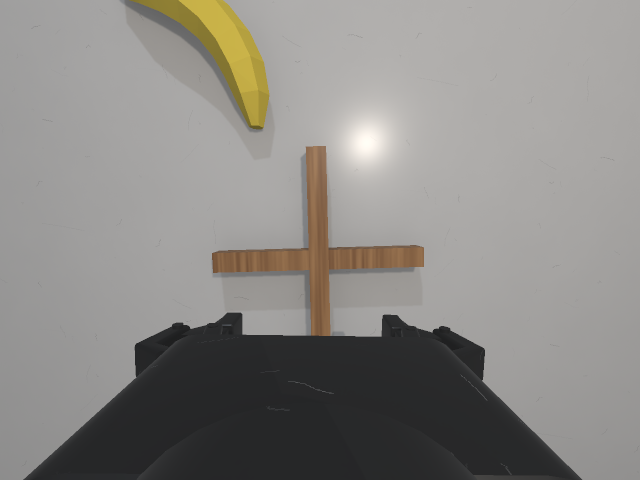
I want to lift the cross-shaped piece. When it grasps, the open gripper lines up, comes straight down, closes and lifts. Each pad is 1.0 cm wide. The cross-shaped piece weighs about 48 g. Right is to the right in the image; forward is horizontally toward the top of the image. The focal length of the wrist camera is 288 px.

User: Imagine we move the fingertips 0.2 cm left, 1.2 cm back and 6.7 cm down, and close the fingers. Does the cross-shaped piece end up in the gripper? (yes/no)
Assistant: no

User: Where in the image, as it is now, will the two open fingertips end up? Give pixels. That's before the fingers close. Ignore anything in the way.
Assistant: (262, 306) and (357, 307)
